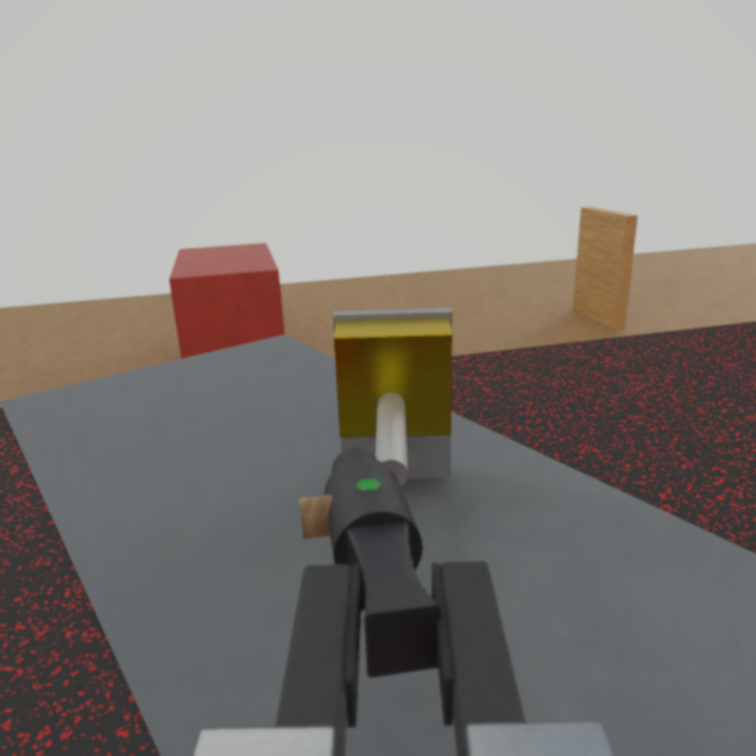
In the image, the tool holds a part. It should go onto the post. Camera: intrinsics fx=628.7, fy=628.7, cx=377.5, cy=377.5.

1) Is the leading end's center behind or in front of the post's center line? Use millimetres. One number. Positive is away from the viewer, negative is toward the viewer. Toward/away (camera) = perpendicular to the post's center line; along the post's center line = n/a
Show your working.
Leading end at (355, 469), post at (391, 474)
Gap along the axis ≈ 7.1 mm
Pushed straight on, it lands at (356, 458)
Its miss has a component of 13.8 px toward the viewer
Scale that way ≈ 2.54 px/mm
Offset = 13.8 / 2.54 = 5.4 mm
Answer: -5.4
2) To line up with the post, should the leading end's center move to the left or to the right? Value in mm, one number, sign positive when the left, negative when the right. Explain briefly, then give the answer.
Leading end at (355, 469), post at (391, 474)
Gap along the axis ≈ 7.1 mm
Pushed straight on, it lands at (356, 458)
Its miss has a component of 35.6 px to the left
Scale that way ≈ 2.9 px/mm
Offset = 35.6 / 2.9 = 12.3 mm
Answer: -12.3
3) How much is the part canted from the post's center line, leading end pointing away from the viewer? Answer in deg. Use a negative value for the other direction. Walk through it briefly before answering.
Leading end at (355, 469)
50 mm back along its center line: (378, 550)
If it were straight, that would be at (345, 566)
The difference has a component of 14.7 px toward the viewer
At about 3.19 px/mm, that's 14.7 / 3.19 = 4.6 mm
Its tail end leans asin(4.6 / 50) = 5° that way, so its leading end points away from the viewer
Answer: 5
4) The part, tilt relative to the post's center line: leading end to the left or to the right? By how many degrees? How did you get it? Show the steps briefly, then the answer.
Leading end at (355, 469)
50 mm back along its center line: (378, 550)
If it were straight, that would be at (345, 566)
The difference has a component of 32.1 px to the right
At about 3.87 px/mm, that's 32.1 / 3.87 = 8.3 mm
Its tail end leans asin(8.3 / 50) = 10° that way, so its leading end points to the left
Answer: Left, 10°
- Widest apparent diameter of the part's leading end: 48 px
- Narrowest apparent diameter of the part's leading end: 43 px
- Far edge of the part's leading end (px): (354, 490)
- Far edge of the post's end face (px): (390, 488)
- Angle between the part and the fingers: 11°
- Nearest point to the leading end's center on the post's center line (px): (391, 484)
